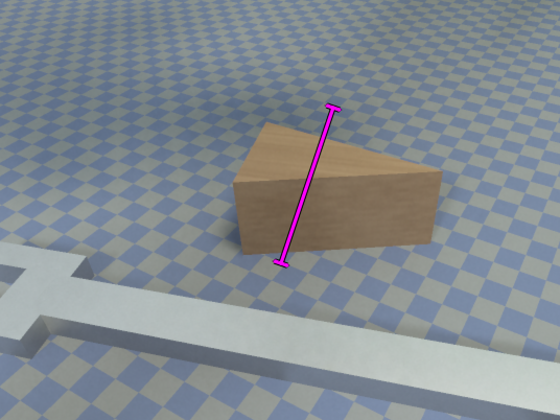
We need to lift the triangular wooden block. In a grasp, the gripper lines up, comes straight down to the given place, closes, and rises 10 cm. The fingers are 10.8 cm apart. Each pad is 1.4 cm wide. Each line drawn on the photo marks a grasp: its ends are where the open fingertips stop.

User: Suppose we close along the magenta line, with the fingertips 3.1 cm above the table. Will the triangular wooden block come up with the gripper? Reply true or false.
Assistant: true
